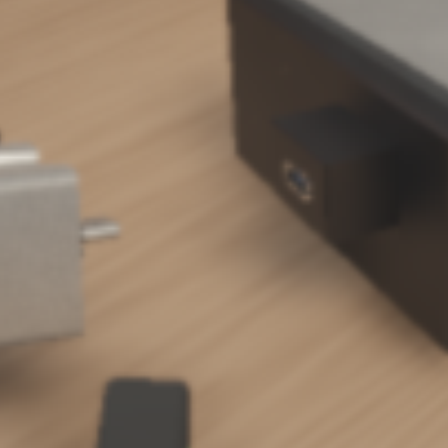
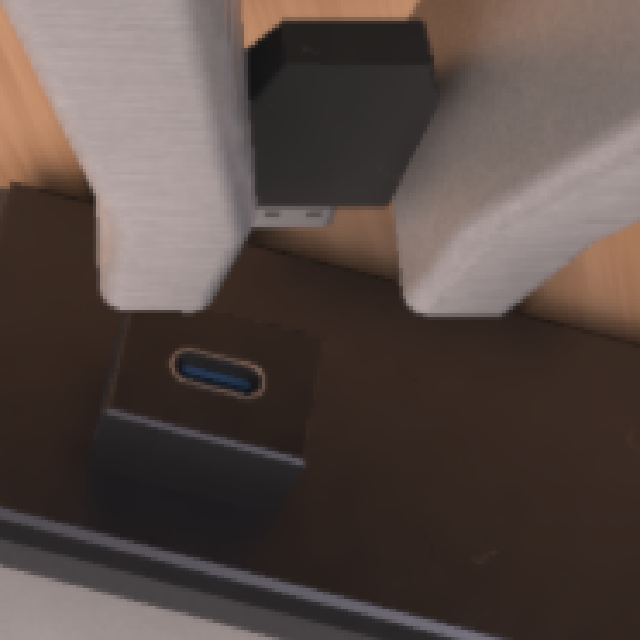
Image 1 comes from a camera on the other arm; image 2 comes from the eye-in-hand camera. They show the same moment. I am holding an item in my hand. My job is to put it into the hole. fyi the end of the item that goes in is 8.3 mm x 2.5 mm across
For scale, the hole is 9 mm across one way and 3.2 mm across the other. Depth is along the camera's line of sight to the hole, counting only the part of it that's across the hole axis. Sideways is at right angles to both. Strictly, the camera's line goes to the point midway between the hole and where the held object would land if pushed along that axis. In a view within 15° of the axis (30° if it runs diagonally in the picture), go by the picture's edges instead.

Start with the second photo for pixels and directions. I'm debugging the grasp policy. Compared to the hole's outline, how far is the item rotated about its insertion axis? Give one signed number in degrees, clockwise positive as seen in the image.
-15°
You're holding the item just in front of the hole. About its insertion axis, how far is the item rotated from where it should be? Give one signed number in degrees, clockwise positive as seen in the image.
-15°
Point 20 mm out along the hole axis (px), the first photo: (182, 209)
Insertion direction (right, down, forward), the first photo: [0.92, -0.20, 0.35]
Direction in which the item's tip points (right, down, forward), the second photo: [-0.08, 0.49, 0.87]
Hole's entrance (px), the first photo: (297, 181)
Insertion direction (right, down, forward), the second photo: [-0.13, 0.57, 0.81]
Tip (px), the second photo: (286, 215)
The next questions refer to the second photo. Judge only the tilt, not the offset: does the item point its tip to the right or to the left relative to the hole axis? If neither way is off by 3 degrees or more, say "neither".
neither
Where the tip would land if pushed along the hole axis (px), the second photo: (220, 373)
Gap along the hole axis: 31.7 mm
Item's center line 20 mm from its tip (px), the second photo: (326, 114)
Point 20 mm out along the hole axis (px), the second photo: (257, 277)
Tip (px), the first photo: (111, 226)
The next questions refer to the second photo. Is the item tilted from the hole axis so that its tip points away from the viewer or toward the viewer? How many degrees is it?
7 degrees away
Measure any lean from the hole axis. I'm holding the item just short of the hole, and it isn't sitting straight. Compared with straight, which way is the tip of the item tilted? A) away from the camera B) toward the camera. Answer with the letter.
A
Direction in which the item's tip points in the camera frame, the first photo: [0.90, -0.11, 0.41]
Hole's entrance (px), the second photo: (218, 373)
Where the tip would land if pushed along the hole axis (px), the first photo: (296, 180)
